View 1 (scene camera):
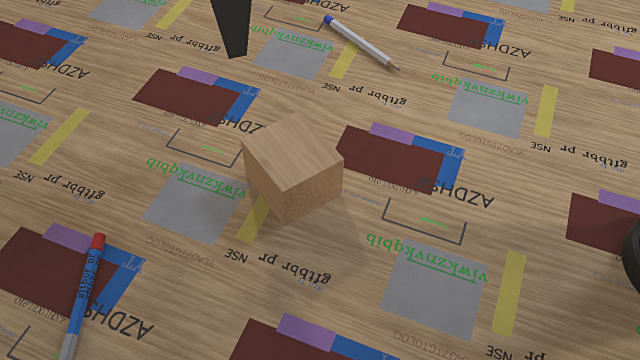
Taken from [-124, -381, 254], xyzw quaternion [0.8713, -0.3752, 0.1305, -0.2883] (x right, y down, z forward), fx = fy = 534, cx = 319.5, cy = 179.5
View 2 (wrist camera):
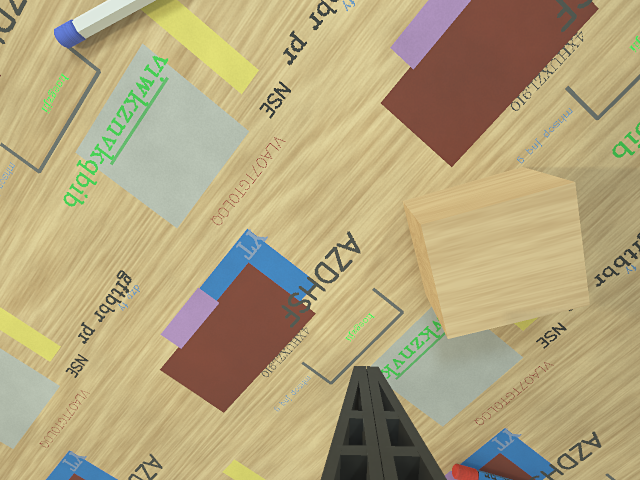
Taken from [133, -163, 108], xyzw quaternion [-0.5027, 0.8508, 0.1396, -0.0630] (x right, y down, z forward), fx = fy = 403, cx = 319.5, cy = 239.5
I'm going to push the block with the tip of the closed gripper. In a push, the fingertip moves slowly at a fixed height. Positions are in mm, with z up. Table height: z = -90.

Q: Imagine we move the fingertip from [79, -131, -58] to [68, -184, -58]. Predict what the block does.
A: It slides, and turns clockwise by about 20° (seen from above).
